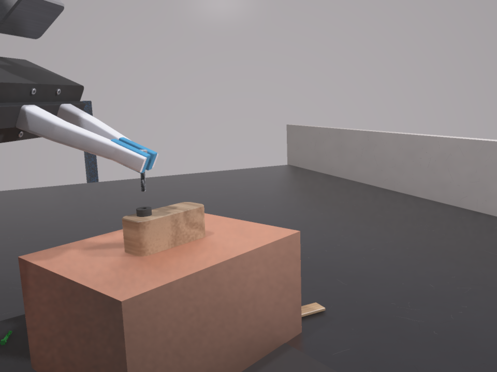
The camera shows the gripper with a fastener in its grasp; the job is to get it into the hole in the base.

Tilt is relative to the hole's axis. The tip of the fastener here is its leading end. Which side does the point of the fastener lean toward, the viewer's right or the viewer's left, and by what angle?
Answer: The viewer's left, 2.5°
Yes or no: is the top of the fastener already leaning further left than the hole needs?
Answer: no
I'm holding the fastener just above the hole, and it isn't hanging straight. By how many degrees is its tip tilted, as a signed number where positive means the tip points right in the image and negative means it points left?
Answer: -2.5°
